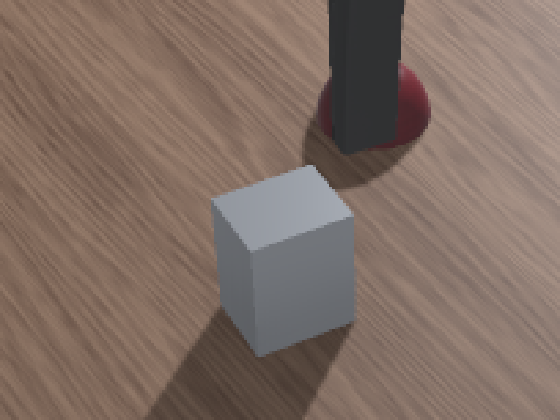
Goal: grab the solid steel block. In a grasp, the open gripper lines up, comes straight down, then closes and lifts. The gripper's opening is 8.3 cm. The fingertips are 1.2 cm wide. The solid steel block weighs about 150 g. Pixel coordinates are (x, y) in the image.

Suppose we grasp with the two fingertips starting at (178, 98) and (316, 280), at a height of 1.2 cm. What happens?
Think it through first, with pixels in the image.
Way in: a finger hits the solid steel block at (337, 206).
Answer: A finger hits the solid steel block on the way in.
